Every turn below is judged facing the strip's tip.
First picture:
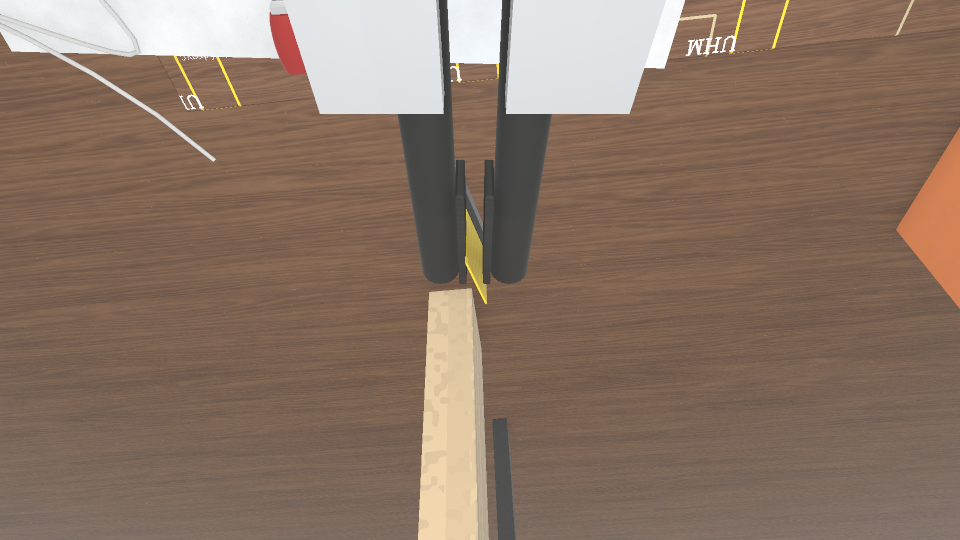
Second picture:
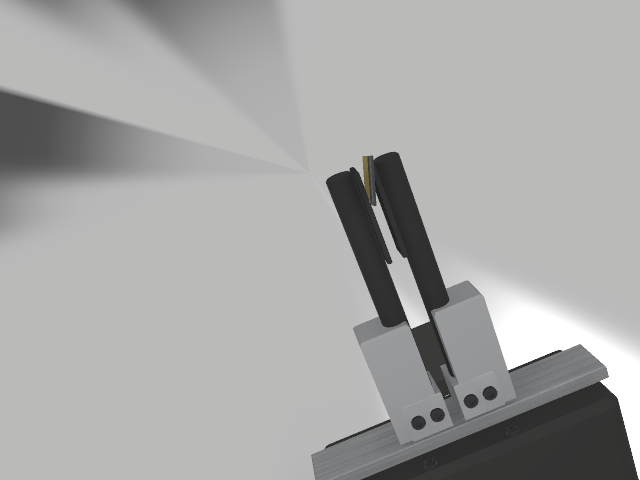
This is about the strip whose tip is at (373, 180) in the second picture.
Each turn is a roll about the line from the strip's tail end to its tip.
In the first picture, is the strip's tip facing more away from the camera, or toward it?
away
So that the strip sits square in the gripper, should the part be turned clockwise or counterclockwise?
counterclockwise
